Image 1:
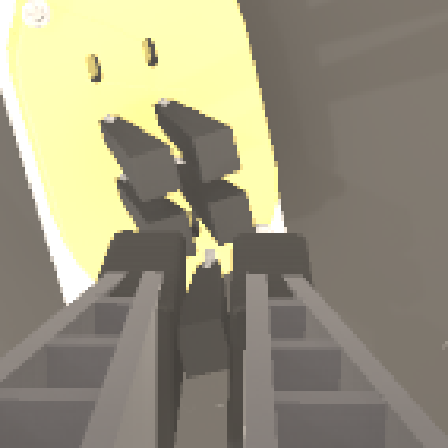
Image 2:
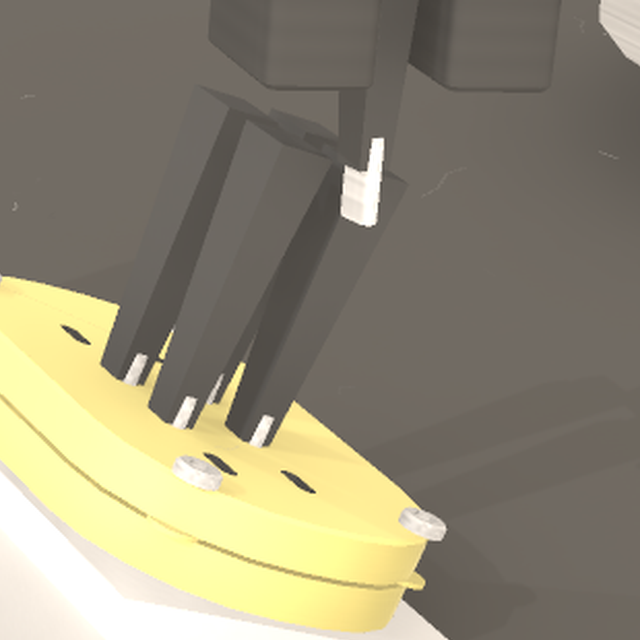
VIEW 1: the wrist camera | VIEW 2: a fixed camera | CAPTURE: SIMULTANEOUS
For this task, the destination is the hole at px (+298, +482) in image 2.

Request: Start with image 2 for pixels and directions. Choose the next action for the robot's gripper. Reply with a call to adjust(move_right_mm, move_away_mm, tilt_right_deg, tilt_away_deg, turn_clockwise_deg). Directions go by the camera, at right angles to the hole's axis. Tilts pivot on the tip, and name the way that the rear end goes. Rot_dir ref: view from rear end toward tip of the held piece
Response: adjust(4.7, -0.1, 18, 7, 0)
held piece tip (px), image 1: (212, 262)
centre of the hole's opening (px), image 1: (193, 224)
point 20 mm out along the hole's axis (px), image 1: (230, 263)
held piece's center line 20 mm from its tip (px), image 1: (207, 310)
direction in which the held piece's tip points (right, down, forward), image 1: [-0.05, -0.27, 0.96]
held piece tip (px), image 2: (358, 219)
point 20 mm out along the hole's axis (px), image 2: (387, 283)
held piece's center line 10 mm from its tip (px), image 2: (368, 108)
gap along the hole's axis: 24.1 mm
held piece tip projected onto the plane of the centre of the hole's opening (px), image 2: (251, 460)
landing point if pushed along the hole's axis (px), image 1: (168, 214)
